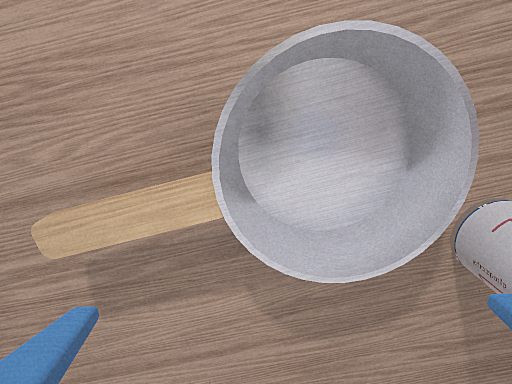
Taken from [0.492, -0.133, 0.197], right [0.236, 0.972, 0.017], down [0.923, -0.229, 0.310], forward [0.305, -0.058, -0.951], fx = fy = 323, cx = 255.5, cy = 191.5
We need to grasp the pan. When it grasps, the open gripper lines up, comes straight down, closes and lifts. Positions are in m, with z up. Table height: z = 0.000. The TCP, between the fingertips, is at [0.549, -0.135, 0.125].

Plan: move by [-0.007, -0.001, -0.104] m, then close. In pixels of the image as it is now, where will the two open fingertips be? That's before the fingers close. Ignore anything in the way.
[174, 179] and [356, 174]

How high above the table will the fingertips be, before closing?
0.021 m

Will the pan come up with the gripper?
No

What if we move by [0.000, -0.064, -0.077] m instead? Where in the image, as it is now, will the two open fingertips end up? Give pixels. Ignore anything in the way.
[47, 236] and [253, 230]

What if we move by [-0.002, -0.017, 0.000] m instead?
[34, 318] and [423, 306]

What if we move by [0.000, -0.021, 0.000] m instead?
[23, 328] and [408, 316]

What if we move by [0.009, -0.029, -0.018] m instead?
[49, 314] and [360, 304]
